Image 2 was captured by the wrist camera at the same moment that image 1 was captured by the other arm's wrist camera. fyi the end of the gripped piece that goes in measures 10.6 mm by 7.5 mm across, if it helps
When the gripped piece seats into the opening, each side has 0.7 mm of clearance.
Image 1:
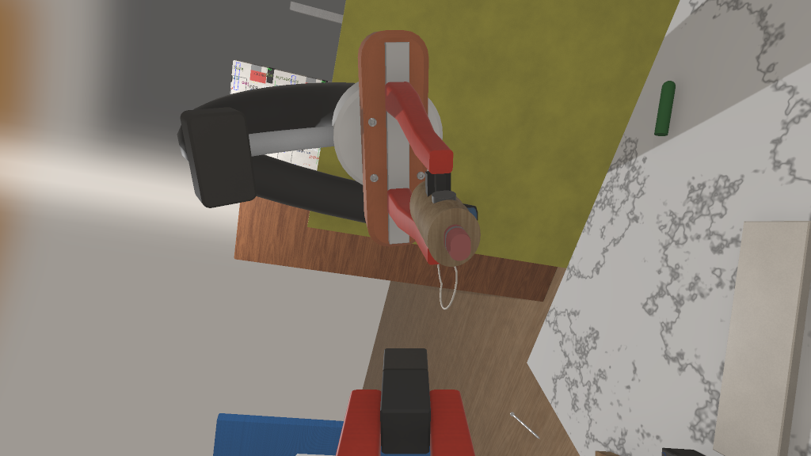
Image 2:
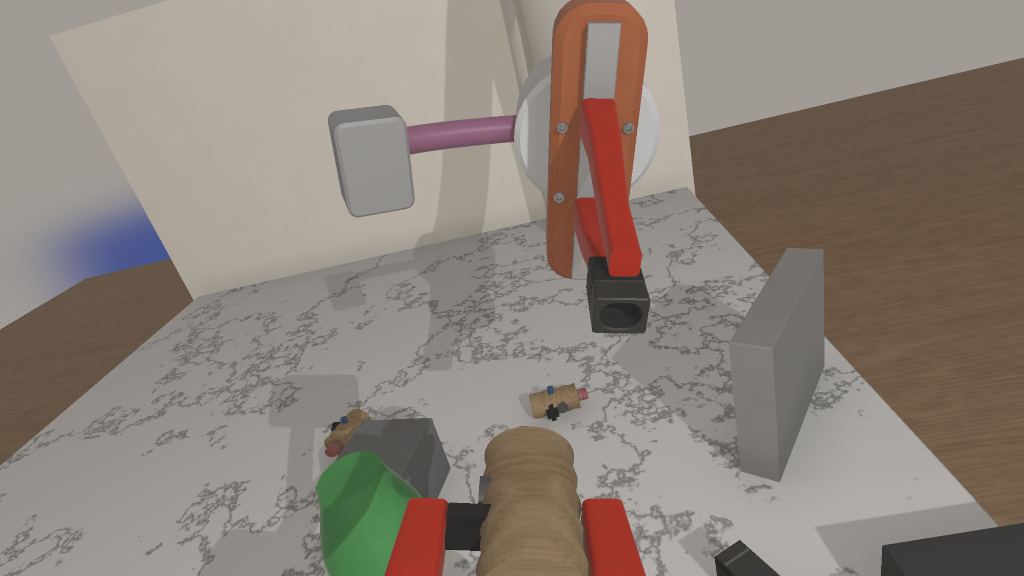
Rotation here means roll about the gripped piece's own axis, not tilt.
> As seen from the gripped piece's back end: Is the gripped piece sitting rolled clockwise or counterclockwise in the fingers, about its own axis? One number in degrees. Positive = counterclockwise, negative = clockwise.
-2.8
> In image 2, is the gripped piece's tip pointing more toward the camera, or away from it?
Away
